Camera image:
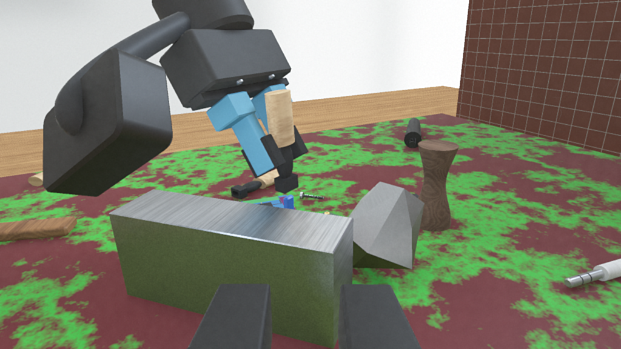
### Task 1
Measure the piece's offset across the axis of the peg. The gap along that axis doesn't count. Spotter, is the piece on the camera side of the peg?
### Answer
Yes
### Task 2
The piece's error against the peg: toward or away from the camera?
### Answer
Toward
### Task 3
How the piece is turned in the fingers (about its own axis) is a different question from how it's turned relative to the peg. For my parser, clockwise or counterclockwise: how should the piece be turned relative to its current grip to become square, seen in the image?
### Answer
counterclockwise
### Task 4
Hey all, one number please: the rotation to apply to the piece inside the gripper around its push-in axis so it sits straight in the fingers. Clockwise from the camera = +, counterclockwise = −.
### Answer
-11°
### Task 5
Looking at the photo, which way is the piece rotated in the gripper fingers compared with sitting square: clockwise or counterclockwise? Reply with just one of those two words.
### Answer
clockwise
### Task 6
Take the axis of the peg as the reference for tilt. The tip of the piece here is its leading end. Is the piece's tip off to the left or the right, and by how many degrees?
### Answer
The right, 2°
